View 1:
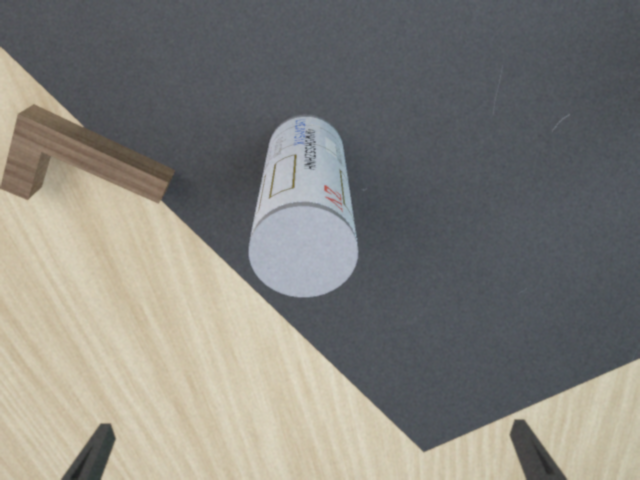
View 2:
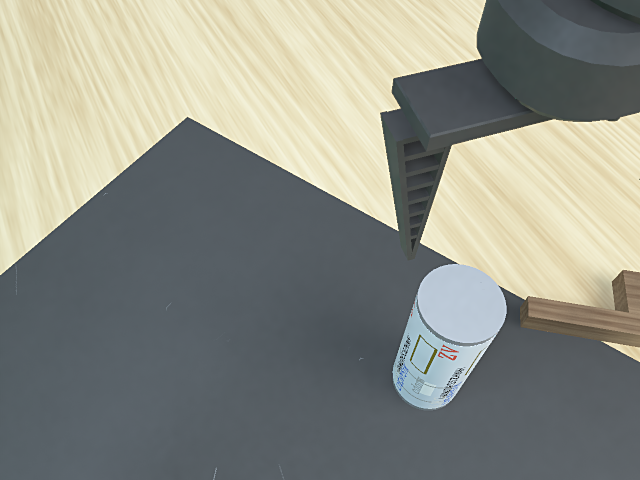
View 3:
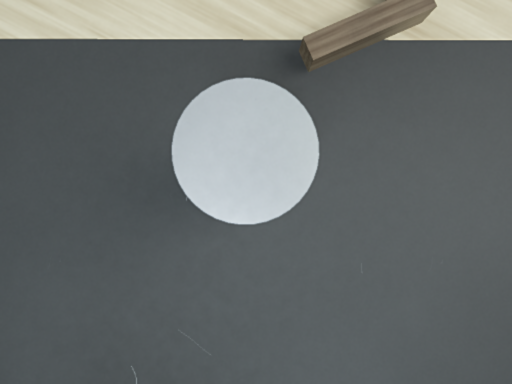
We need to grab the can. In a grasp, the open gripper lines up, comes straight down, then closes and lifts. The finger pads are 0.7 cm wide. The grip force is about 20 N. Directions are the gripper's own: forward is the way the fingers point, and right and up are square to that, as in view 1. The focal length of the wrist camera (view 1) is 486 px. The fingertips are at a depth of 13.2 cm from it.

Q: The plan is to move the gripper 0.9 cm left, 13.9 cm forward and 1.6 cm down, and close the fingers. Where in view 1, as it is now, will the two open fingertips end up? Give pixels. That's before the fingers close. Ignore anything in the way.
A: [193, 223] and [396, 222]

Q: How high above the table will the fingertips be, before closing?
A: 10.7 cm

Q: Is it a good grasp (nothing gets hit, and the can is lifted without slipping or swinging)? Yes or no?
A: Yes
